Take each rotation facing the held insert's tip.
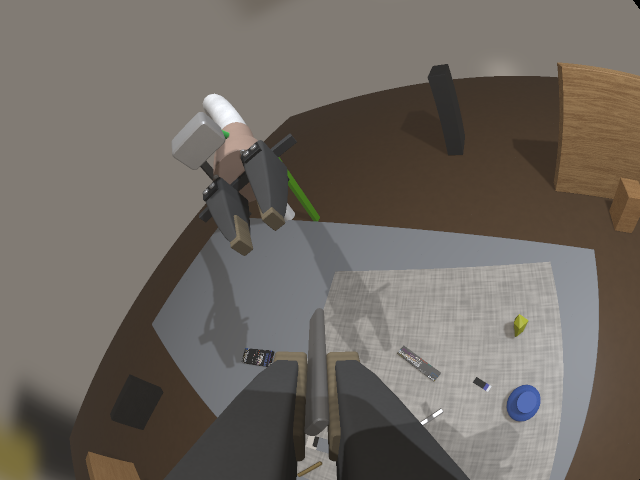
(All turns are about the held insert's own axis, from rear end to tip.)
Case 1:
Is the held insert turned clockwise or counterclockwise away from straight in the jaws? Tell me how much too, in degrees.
counterclockwise, 26 degrees
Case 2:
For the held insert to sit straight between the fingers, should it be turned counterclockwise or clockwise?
clockwise
